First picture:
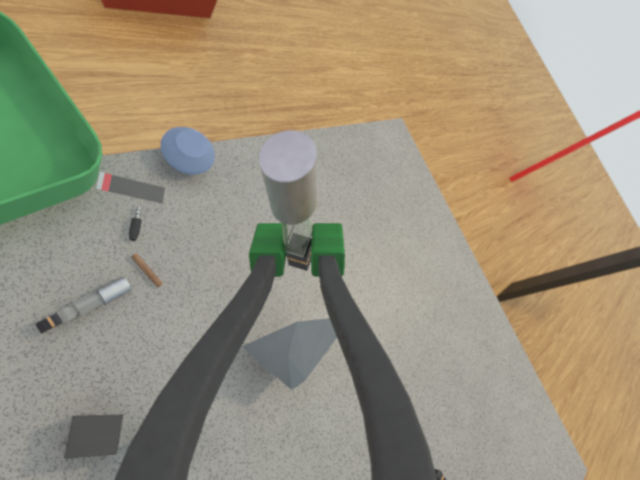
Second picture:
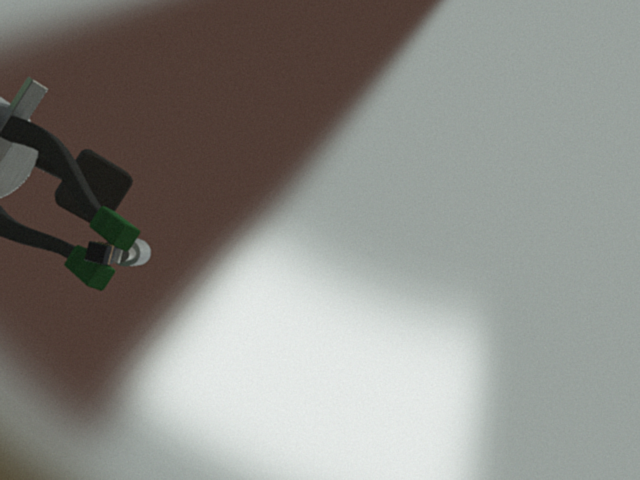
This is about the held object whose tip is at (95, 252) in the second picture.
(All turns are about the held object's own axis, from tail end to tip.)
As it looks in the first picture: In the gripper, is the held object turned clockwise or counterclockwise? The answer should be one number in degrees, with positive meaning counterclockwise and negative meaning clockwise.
-18
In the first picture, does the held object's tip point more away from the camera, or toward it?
Away
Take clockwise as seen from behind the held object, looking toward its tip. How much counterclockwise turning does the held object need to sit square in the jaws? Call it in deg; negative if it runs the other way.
18
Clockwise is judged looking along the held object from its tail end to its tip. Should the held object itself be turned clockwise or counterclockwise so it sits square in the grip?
Counterclockwise
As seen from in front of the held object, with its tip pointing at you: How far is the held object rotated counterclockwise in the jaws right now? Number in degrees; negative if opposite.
18
